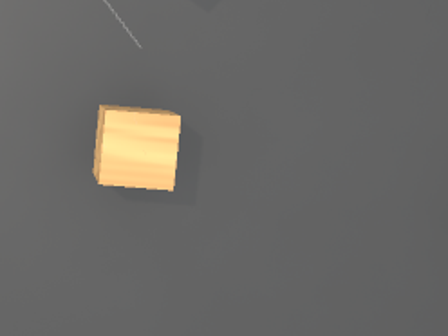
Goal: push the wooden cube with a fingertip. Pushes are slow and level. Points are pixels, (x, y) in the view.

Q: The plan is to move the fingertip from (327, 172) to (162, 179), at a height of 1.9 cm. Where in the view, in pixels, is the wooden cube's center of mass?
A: (134, 145)

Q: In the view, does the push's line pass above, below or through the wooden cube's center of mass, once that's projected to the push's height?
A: Below it

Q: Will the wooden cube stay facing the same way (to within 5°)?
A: No.
